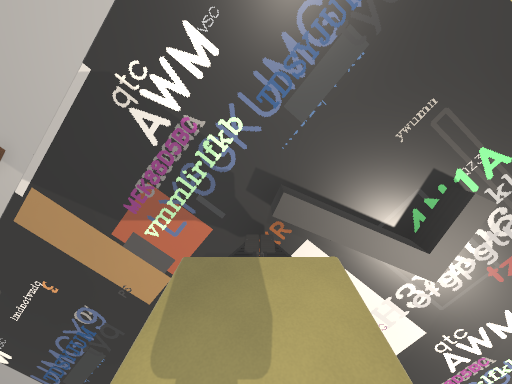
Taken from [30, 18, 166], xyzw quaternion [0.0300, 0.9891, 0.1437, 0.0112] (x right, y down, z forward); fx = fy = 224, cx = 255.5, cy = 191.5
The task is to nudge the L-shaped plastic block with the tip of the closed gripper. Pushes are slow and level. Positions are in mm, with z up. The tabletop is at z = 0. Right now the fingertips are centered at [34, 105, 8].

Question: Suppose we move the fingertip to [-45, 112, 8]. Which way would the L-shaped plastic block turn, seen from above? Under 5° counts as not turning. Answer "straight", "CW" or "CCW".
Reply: straight

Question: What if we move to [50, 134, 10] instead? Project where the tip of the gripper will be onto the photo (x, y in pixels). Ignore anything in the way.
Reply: [243, 274]

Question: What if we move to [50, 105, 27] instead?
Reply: [237, 254]

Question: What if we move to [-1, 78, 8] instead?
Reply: [304, 206]
